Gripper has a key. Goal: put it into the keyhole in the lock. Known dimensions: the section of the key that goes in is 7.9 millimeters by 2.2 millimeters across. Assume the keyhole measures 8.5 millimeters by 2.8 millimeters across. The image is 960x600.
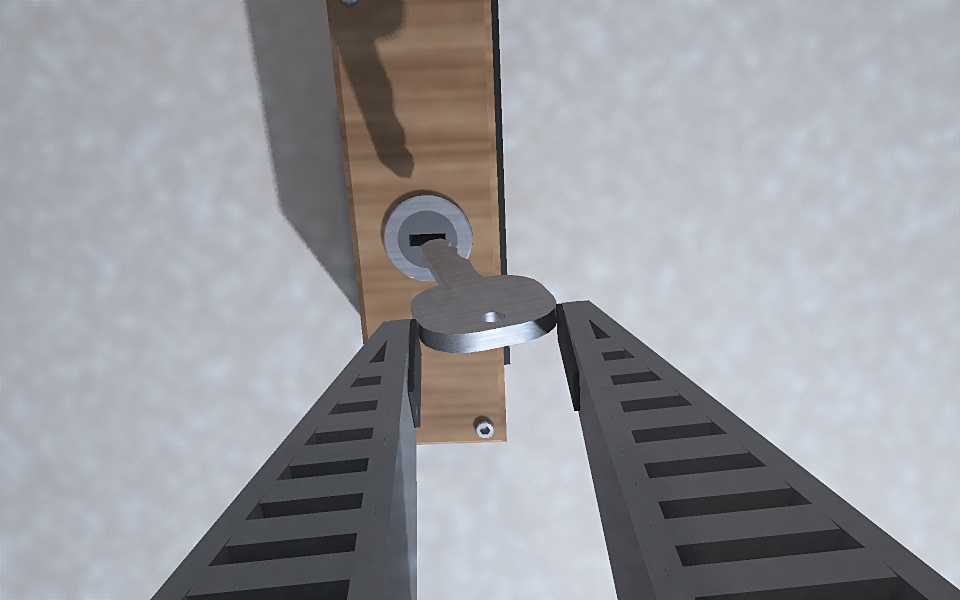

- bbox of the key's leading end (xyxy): [429, 238, 441, 250]
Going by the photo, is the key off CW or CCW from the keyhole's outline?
It's off 3° CCW.
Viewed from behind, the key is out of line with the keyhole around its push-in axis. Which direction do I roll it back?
Clockwise
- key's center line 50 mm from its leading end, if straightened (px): (415, 337)
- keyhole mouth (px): (427, 239)
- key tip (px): (435, 244)
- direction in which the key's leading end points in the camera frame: [-0.25, -0.34, 0.91]
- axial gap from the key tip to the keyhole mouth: 11.4 mm
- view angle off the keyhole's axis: 17°
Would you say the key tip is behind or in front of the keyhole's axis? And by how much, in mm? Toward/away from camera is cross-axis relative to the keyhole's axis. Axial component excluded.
in front, 2.9 mm
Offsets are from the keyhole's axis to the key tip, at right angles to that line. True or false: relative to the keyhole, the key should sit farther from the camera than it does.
True
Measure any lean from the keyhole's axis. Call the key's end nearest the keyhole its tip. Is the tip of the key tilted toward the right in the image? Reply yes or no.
no
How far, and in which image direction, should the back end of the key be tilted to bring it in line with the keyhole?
14° to the left
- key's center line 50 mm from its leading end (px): (497, 331)
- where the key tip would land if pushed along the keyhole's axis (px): (438, 229)
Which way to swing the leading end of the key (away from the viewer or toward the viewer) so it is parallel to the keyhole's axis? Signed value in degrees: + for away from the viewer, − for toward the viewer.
-4
